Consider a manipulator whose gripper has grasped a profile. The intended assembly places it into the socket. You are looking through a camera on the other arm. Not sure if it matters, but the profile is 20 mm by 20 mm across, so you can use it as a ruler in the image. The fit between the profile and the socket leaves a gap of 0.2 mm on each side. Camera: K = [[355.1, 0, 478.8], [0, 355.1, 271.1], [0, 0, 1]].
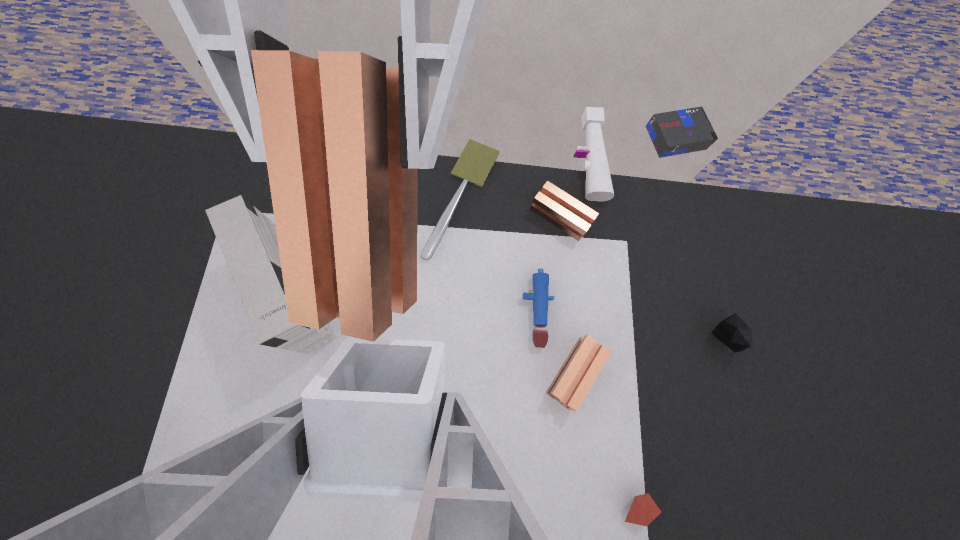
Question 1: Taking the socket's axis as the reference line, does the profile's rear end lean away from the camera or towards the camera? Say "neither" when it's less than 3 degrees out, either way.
Towards

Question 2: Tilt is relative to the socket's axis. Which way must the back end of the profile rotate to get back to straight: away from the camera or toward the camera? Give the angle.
Away from the camera, 5°

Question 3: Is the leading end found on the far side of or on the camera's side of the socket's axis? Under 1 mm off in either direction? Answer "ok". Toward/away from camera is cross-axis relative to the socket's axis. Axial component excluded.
Far side

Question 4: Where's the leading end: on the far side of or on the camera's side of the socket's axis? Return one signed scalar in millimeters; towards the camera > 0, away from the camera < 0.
-3.8

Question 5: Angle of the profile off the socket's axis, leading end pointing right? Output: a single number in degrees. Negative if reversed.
0

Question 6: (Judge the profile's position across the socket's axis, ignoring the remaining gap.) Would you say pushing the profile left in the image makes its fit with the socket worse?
Yes

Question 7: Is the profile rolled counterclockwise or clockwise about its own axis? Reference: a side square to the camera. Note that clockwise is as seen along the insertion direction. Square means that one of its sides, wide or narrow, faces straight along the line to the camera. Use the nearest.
Clockwise

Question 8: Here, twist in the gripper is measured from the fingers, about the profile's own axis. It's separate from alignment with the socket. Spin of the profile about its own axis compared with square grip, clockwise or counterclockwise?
Clockwise

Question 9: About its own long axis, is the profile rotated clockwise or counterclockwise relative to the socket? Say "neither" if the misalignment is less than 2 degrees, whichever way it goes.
Clockwise

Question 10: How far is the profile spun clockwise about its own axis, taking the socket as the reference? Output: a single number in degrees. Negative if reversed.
14

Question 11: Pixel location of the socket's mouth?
(382, 365)

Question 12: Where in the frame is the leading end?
(358, 311)

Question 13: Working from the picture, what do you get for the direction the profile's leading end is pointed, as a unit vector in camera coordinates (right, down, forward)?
[-0.07, 0.93, 0.35]

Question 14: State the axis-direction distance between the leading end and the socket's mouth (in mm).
12.6

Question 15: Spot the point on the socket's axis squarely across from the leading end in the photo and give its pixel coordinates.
(380, 315)

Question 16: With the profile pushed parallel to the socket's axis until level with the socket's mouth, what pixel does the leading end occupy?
(361, 359)
